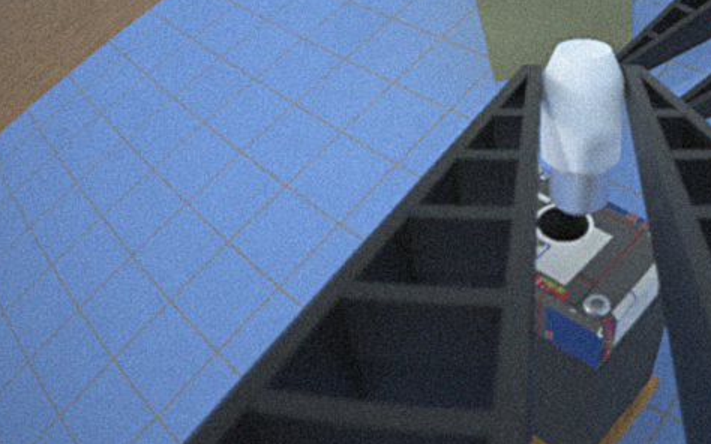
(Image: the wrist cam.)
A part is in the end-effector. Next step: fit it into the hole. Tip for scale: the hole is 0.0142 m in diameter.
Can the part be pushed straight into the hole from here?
No. Swing the part's rear end 3° to the right and 10° toward the viewer, pivoting on its tip. Shift the part 3.6 mm to the left and 11.6 mm away from the viewer. Then slide it straight in.
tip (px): x=579, y=204
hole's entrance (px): x=563, y=223
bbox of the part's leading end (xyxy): [558, 193, 599, 215]
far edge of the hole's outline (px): x=565, y=206
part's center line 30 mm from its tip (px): x=582, y=89
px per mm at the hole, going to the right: 3.7
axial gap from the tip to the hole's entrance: 18.8 mm
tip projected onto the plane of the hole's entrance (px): x=574, y=256
